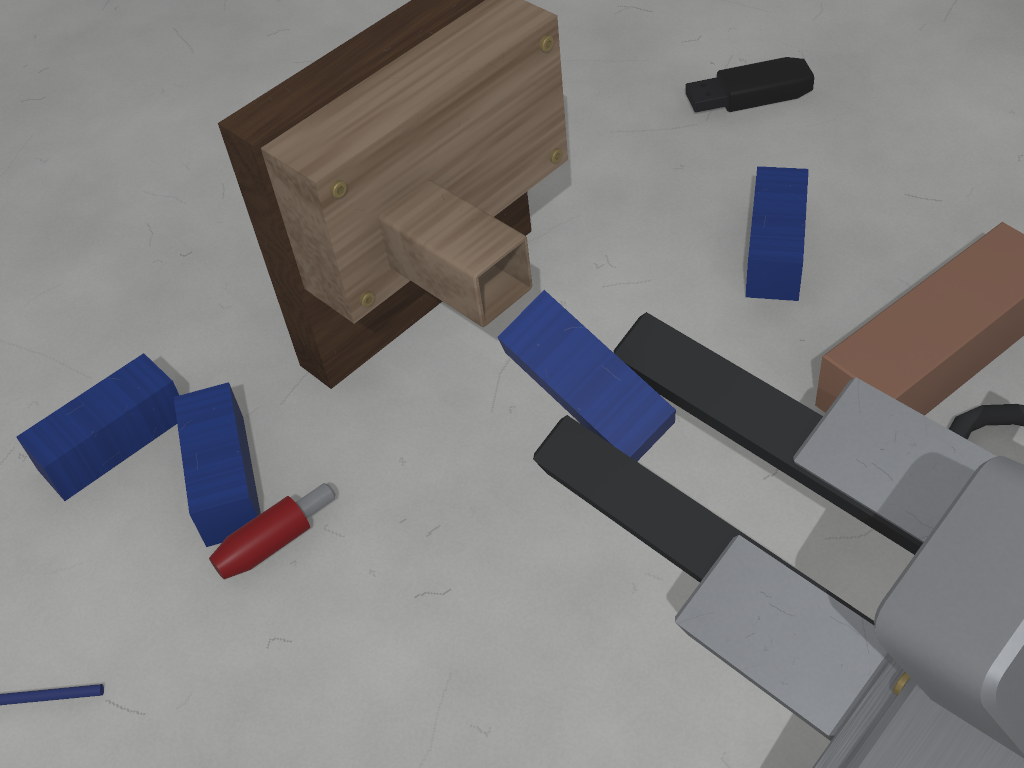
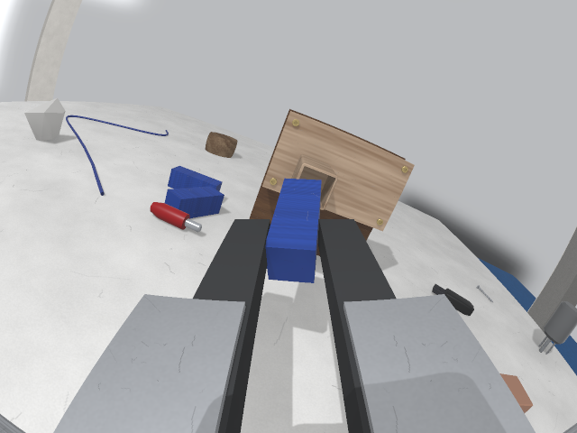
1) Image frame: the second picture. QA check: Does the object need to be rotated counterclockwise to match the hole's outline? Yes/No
No
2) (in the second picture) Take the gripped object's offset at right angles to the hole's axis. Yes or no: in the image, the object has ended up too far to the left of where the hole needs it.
Yes
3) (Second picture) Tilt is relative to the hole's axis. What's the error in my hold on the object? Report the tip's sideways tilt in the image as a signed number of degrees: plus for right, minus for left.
7°
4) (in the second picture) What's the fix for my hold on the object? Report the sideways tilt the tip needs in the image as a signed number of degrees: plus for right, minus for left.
-7°
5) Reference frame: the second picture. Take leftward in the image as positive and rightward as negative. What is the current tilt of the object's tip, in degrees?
-7°
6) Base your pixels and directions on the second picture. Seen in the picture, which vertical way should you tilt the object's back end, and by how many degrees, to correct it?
Up, 17°
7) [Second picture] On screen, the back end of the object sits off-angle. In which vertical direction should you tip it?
Up
